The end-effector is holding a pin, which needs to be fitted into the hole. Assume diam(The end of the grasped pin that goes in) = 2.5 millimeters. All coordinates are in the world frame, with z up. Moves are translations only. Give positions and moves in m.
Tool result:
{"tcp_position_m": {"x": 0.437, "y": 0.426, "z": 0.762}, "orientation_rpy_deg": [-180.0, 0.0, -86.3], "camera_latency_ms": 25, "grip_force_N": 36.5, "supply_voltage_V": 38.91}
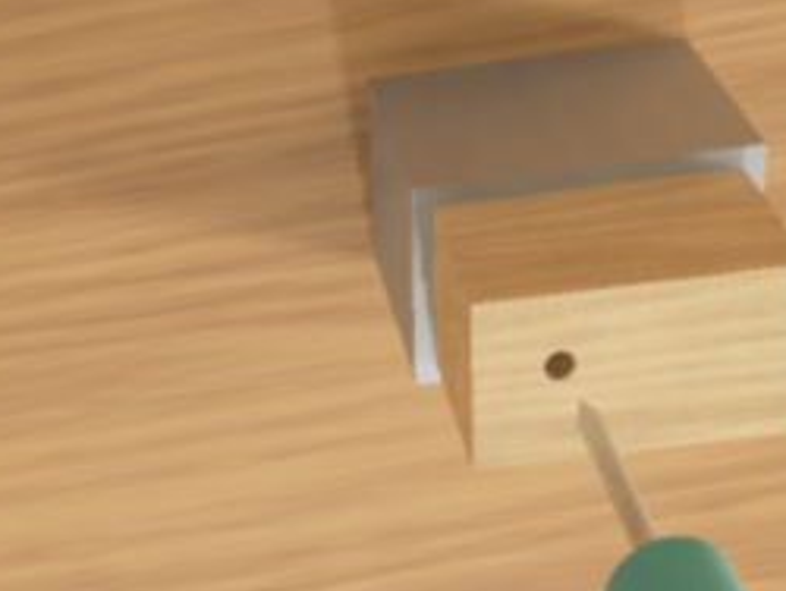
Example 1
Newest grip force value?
36.5 N
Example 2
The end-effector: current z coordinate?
0.762 m
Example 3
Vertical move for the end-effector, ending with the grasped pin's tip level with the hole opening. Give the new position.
{"x": 0.437, "y": 0.426, "z": 0.754}
